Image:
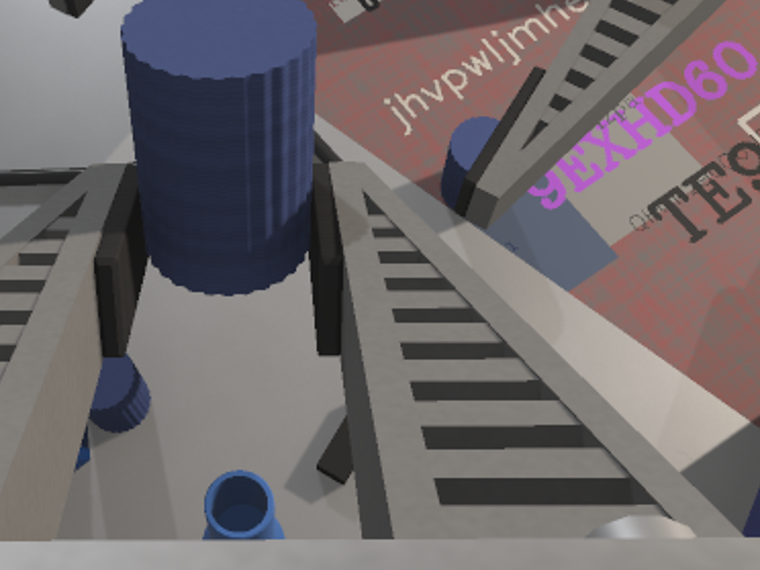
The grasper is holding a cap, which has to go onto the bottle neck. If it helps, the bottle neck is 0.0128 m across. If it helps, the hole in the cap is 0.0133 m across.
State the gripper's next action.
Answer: Swing the cap's back end 18° towards the camera, pivoting on its leading end. Move the cap 2.0 mm left and 5.4 mm towards the camera. Then guide it straight on.
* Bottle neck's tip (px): [239, 503]
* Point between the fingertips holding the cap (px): [228, 205]
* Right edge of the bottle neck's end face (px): [274, 500]
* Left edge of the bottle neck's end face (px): [203, 507]
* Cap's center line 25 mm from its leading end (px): [219, 37]
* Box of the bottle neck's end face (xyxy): [203, 469, 274, 538]
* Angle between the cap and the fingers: 73°
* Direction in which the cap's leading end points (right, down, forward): [0.01, 0.71, 0.70]
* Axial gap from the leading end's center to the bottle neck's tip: 83.7 mm
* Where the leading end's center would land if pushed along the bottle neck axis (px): [247, 474]
